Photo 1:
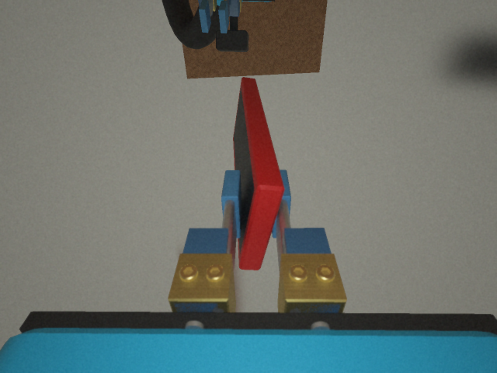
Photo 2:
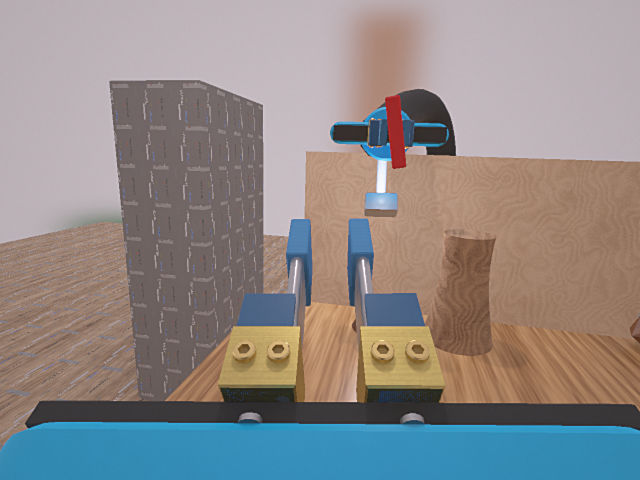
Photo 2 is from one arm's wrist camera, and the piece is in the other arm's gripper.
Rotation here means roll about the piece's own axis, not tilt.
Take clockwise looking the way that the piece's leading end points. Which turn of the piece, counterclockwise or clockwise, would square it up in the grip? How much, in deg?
10 deg counterclockwise
